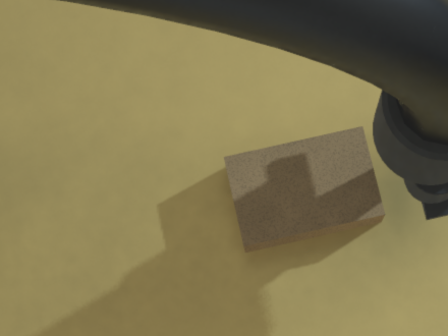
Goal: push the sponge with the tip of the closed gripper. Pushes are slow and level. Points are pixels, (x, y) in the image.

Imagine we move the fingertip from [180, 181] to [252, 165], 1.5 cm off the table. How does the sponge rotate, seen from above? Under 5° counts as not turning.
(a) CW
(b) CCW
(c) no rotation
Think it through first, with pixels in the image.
In the image, it goes mostly right.
The center of mass is at [303, 189].
The push's line passes above the center of mass.
Pushing right, above the center of mass, turns it clockwise.
Answer: a
